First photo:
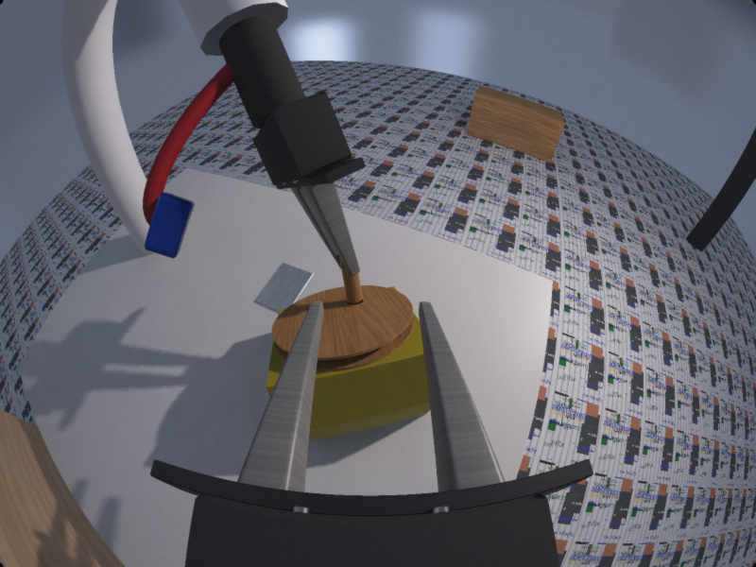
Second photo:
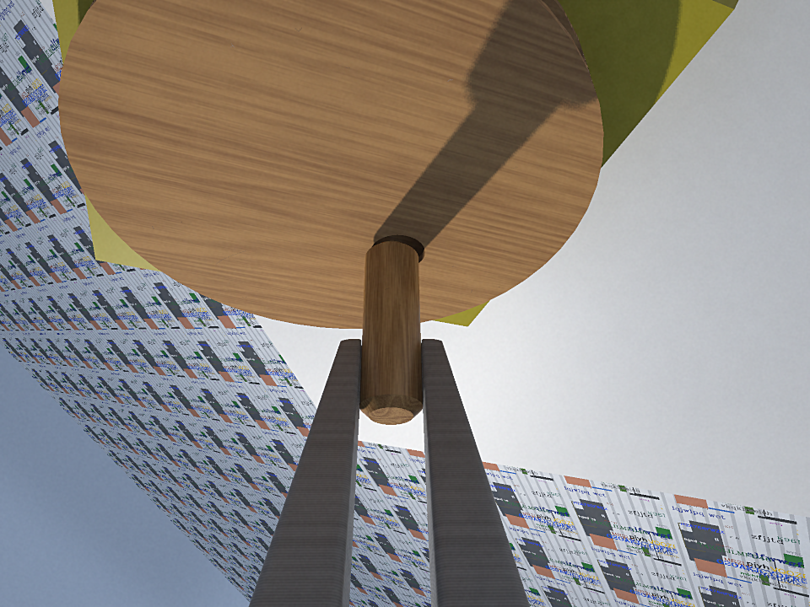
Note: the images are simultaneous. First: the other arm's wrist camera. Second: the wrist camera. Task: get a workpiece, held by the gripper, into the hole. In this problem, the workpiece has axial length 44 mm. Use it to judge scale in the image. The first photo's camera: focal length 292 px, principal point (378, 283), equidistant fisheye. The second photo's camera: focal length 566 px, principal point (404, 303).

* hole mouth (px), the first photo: (355, 301)
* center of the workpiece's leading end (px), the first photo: (355, 301)
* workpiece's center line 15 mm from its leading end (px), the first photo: (352, 285)
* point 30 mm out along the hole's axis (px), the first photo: (349, 267)
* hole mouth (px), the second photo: (397, 252)
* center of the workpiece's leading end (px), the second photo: (391, 252)
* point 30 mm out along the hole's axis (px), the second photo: (398, 358)
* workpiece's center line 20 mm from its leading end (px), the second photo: (391, 320)
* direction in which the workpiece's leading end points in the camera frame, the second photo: [-0.01, -0.83, 0.56]
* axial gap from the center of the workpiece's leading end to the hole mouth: 0.6 mm
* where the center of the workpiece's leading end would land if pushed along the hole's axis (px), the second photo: (391, 251)
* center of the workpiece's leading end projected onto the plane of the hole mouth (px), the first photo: (355, 302)

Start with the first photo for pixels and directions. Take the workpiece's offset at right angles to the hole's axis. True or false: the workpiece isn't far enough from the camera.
True

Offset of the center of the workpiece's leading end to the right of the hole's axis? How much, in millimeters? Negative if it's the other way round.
-0.1

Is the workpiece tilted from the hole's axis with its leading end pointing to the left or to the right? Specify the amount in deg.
0°

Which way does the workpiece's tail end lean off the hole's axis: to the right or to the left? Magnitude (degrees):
0°
